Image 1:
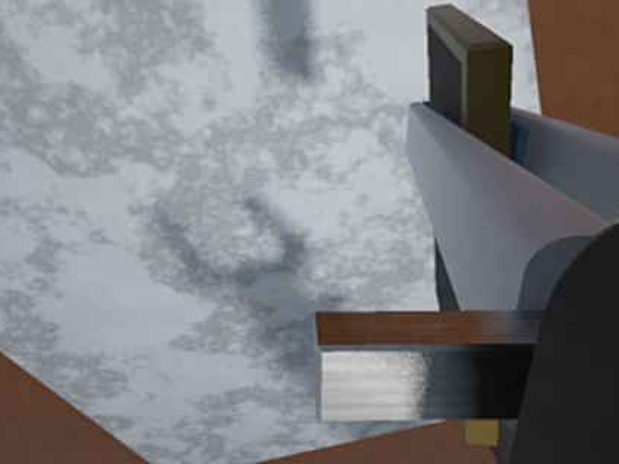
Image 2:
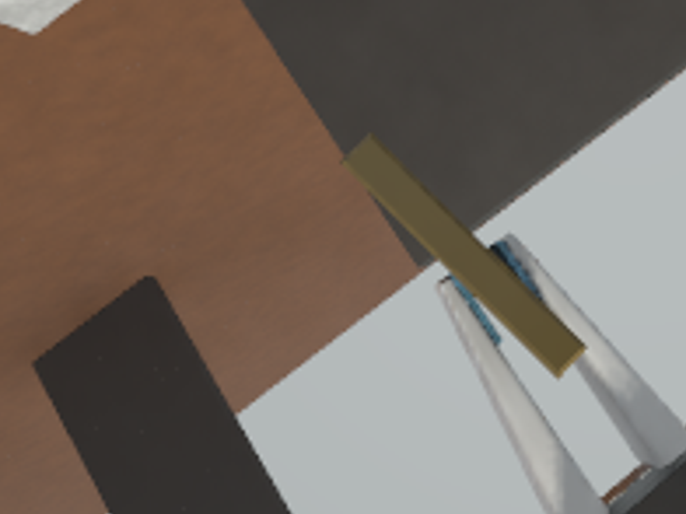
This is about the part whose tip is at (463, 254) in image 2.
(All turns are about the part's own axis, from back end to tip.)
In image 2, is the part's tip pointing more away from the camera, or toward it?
toward

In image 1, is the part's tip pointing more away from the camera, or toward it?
away

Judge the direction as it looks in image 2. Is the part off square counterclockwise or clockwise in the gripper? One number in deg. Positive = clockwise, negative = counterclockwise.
-11
